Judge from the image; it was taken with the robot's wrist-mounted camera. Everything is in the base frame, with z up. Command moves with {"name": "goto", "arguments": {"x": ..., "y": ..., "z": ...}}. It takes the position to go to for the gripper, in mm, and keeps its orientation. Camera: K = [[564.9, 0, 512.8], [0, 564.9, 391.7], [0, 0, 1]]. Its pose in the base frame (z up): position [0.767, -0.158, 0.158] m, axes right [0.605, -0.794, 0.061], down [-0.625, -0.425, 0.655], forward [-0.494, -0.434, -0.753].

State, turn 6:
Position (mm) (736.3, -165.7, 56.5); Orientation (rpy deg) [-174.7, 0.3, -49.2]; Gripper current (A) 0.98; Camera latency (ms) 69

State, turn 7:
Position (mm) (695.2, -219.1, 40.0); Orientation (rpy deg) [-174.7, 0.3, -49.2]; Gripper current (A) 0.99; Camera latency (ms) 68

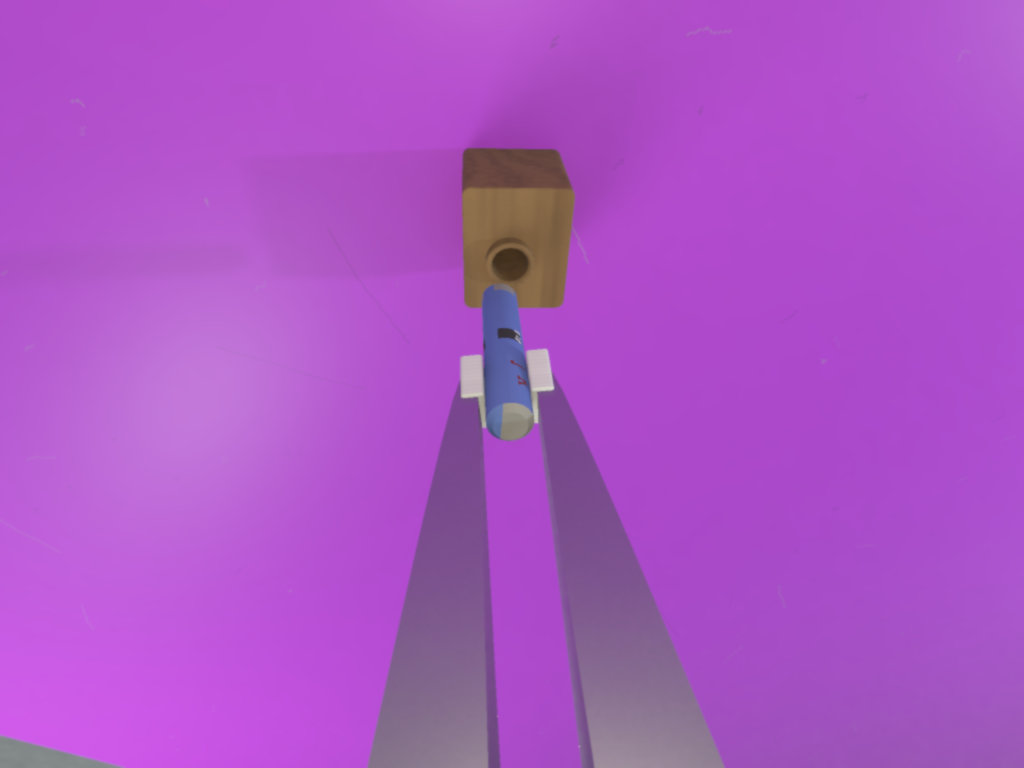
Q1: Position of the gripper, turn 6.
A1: (736.3, -165.7, 56.5)
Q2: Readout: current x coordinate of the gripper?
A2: 695.2
